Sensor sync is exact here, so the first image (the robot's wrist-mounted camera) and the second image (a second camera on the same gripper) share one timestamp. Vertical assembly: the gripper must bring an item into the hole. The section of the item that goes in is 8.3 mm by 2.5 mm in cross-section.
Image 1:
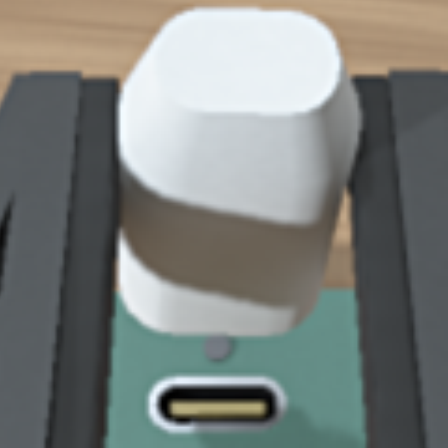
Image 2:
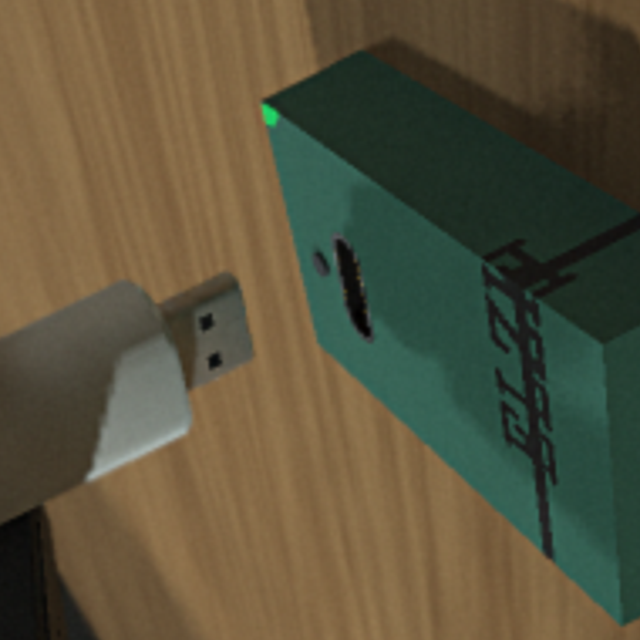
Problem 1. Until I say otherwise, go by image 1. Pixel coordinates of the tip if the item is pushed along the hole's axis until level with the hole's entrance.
(216, 361)
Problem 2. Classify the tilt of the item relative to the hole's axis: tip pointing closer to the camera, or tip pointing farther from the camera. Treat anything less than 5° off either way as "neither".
neither
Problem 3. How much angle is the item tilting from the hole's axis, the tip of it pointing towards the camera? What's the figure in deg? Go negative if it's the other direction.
-2
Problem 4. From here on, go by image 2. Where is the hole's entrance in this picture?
(353, 288)
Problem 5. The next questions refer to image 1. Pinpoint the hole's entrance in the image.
(217, 404)
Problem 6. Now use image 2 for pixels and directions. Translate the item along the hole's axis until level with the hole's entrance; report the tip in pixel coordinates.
(330, 269)
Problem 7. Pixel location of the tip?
(241, 315)
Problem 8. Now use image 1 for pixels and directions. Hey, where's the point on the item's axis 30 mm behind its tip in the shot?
(240, 112)
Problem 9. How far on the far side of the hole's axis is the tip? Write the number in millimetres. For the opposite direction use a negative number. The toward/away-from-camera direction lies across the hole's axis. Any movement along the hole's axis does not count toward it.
3
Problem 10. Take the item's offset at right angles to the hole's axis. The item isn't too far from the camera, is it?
Yes, it is.
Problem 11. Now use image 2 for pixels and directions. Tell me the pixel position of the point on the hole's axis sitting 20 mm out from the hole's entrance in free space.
(114, 411)
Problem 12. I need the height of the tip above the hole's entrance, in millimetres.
8 mm
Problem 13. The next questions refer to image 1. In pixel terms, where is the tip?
(215, 318)
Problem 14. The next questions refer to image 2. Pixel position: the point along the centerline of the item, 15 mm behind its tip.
(66, 400)
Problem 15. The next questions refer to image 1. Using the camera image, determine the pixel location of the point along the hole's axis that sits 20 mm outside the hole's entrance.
(214, 286)
